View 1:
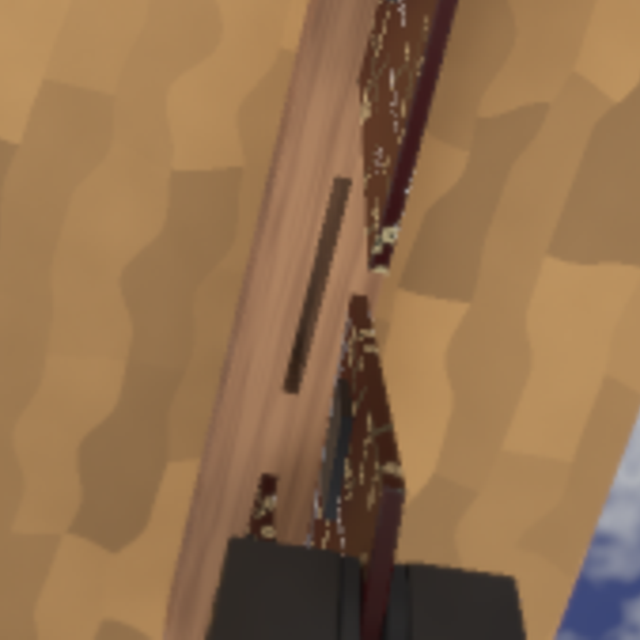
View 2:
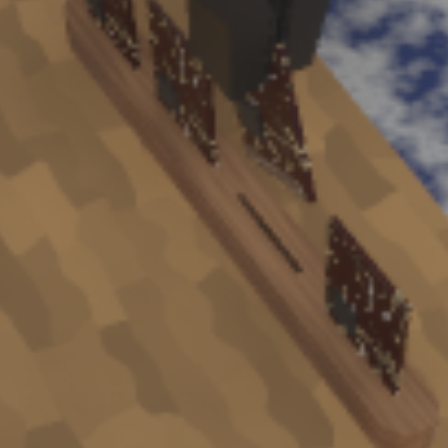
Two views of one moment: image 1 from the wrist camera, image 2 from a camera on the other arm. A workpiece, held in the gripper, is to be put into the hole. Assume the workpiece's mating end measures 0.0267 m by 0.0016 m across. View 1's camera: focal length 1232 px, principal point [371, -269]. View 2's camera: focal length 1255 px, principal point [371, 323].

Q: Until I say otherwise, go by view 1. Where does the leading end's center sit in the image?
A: [332, 439]
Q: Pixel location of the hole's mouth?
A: [316, 287]
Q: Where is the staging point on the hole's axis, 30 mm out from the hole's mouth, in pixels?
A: [312, 516]
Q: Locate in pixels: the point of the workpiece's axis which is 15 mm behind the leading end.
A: [340, 525]
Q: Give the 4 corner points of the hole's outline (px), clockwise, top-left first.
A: [334, 175], [352, 179], [299, 395], [281, 392]
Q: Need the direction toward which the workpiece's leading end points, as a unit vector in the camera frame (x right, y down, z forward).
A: [-0.07, 0.10, 0.99]
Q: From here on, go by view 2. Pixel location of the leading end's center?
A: [281, 178]
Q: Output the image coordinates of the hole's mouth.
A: [268, 232]
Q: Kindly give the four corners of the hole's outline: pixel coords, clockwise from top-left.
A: [234, 195], [241, 192], [304, 270], [296, 274]
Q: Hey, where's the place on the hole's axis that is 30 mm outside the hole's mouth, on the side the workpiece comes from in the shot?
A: [267, 142]
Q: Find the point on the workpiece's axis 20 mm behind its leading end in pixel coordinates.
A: [263, 98]
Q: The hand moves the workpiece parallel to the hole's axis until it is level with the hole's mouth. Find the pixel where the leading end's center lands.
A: [281, 233]
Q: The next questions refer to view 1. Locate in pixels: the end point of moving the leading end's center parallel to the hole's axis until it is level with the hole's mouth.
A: [332, 305]
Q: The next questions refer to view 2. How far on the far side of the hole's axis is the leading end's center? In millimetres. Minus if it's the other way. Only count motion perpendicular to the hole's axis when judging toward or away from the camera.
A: -0.4
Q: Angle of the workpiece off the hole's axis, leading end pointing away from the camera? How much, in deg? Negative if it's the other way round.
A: -15
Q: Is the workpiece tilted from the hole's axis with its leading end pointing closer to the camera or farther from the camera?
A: closer
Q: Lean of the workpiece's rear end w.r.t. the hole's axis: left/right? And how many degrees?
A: left, 11°
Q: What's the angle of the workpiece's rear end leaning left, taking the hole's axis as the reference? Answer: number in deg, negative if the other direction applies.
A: 11
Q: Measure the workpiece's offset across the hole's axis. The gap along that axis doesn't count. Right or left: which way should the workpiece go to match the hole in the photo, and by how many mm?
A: Left, 2.8 mm
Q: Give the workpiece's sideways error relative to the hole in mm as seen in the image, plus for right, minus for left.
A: +2.8 mm
